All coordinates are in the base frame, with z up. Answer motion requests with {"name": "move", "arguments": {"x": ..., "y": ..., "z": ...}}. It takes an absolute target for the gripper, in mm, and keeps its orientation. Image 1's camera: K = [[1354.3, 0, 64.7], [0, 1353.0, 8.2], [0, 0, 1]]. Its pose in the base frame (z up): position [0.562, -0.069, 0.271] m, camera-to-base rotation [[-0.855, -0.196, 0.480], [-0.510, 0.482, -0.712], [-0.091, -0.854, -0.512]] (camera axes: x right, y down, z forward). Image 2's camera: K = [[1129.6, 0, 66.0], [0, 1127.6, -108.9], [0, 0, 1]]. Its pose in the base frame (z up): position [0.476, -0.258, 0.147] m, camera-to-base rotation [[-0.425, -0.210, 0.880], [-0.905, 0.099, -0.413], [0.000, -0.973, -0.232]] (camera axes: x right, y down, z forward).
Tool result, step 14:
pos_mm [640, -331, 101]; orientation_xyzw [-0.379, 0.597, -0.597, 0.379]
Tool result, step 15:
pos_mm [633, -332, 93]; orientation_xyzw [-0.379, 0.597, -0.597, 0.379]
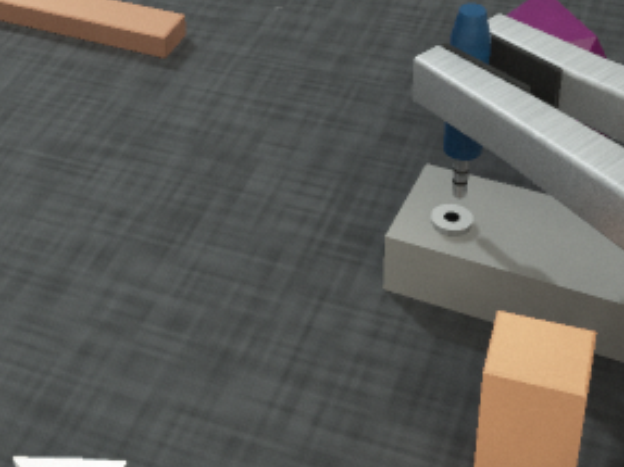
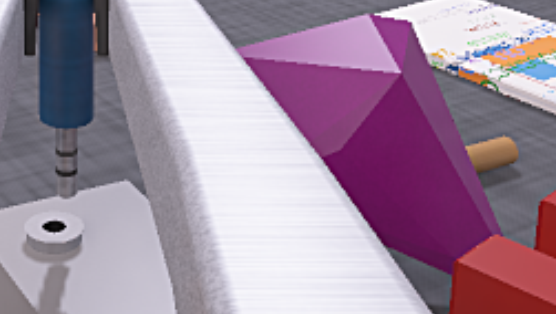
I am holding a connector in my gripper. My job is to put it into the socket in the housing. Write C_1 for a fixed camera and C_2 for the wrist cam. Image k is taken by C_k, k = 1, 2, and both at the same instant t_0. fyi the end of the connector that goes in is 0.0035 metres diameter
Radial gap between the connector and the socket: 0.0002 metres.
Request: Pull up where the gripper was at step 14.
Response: [640, -331, 101]
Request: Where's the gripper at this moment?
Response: [633, -332, 93]
